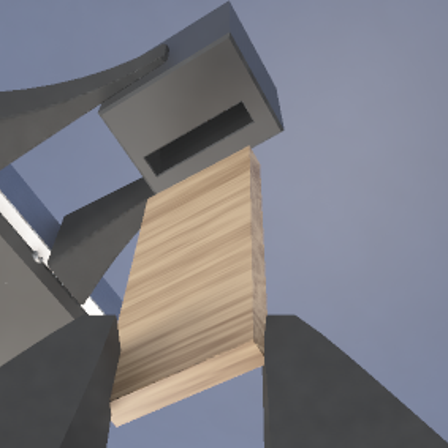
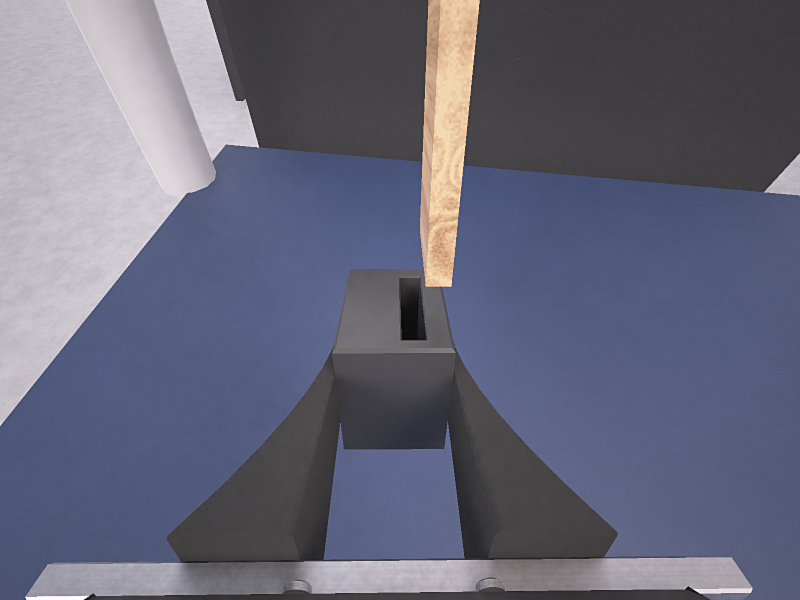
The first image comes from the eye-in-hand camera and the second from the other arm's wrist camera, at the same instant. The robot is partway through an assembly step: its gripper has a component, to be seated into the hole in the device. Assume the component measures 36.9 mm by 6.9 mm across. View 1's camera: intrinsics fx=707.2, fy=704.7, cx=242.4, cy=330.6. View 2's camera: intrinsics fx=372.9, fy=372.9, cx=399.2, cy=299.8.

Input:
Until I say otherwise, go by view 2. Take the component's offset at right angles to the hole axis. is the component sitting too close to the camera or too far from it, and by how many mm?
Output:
too close to the camera, 0.9 mm
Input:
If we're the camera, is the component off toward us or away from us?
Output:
toward us
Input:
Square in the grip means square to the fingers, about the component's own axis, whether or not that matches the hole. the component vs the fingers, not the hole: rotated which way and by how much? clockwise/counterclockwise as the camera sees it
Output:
counterclockwise, 29°
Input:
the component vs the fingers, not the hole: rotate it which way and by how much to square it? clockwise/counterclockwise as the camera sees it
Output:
clockwise, 29°
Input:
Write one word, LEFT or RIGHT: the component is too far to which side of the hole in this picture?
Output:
RIGHT
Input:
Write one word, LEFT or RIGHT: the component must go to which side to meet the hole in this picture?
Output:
LEFT
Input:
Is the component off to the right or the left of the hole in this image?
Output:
The right
